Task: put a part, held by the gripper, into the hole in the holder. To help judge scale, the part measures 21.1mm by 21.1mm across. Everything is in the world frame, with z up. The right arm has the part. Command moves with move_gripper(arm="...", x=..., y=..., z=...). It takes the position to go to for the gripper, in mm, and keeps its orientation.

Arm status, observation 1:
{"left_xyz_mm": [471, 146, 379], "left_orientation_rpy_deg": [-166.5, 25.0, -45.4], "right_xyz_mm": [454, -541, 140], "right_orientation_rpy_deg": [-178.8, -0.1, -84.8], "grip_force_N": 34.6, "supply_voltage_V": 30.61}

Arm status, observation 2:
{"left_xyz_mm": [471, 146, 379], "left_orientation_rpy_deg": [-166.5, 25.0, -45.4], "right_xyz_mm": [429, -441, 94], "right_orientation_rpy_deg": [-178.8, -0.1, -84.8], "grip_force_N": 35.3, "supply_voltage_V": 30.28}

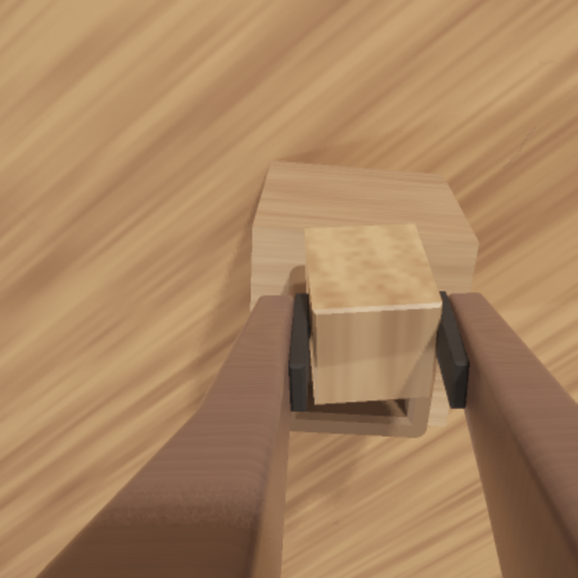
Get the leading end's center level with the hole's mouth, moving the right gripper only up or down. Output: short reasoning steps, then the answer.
Now at [429, -441, 94]
Move by [0, 0, -4]
x: 429 + 0 = 429
y: -441 + 0 = -441
z: 94 - 4 = 90
Answer: move_gripper(arm="right", x=429, y=-441, z=90)

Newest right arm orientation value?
[-178.8, -0.1, -84.8]
